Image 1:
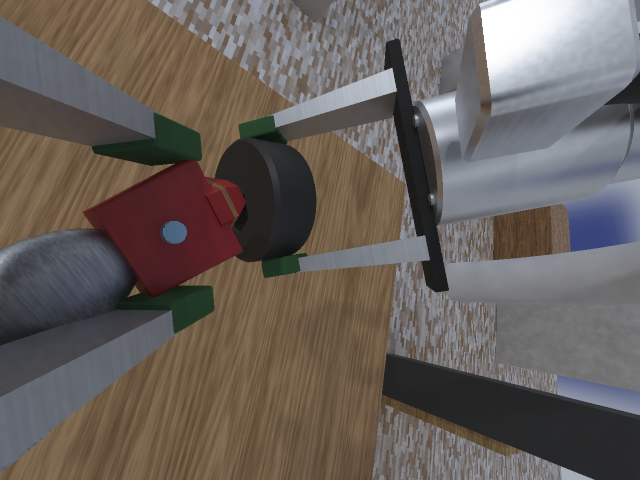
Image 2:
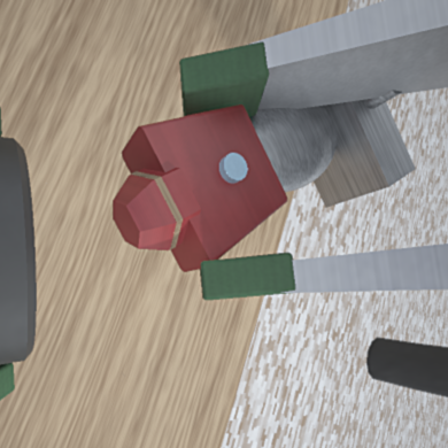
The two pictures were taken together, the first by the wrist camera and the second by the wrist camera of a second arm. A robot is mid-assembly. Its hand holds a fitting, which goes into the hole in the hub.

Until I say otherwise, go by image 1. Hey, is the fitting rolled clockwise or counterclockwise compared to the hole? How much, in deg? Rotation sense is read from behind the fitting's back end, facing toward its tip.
clockwise, 10 deg
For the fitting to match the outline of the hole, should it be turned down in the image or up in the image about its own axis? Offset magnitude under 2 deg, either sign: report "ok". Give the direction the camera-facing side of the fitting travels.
up
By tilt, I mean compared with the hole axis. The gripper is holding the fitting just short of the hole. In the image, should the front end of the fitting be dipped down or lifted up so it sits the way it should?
down
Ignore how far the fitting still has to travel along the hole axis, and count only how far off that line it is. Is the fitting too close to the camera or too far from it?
Too close
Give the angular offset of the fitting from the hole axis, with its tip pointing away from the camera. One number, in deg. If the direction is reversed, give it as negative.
5
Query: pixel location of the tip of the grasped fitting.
(234, 196)
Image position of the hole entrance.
(235, 211)
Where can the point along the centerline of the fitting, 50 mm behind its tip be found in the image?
(74, 279)
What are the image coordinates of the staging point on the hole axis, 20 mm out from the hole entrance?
(194, 211)
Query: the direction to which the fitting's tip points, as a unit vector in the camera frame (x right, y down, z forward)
[0.57, -0.50, 0.65]
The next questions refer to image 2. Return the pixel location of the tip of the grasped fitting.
(125, 224)
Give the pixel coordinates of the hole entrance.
(22, 240)
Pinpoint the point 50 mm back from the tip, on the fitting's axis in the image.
(277, 148)
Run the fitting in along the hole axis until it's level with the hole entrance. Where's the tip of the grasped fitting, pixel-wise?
(35, 223)
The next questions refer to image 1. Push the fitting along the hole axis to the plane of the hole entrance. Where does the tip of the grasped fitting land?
(277, 196)
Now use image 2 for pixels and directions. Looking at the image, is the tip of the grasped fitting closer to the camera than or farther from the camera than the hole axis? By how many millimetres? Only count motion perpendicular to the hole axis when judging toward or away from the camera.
closer, 33 mm
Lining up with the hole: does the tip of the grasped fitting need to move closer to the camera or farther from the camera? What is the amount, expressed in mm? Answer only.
farther, 33 mm
